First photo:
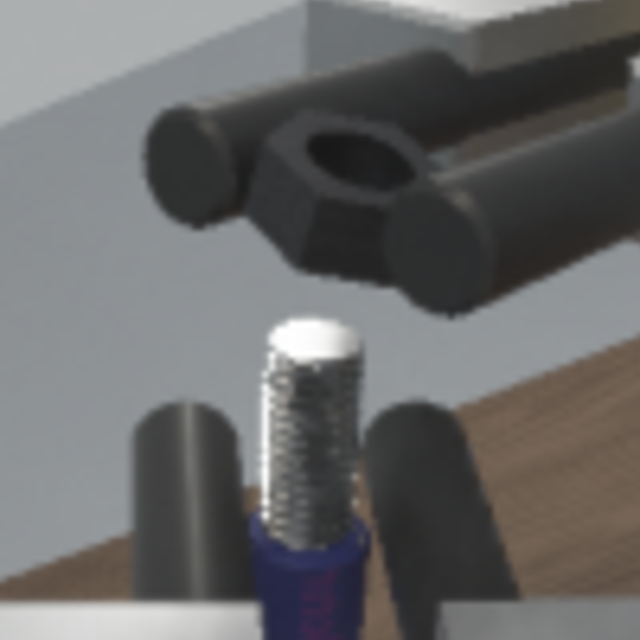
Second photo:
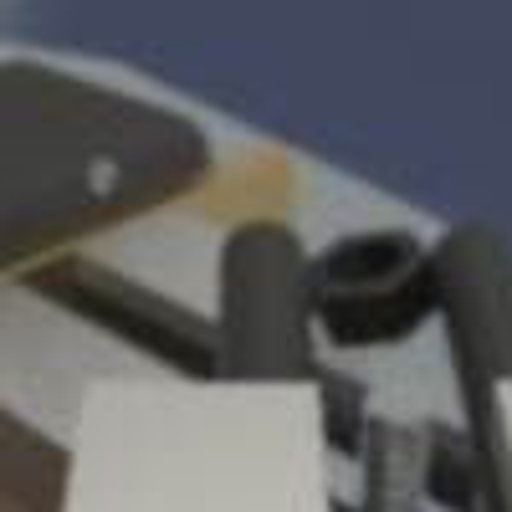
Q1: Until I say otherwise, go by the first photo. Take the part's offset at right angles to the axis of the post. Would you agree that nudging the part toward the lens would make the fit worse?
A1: Yes
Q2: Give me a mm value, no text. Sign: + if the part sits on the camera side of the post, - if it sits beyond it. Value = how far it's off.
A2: 3
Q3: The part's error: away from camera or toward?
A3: Toward the camera.
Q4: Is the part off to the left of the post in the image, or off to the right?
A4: It's off to the right.
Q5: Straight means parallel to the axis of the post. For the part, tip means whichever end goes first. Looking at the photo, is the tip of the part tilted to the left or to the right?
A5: To the left.
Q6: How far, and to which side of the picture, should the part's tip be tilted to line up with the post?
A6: 12° to the right
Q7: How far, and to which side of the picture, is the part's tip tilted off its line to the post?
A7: 12° to the left
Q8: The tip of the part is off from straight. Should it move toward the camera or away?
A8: toward
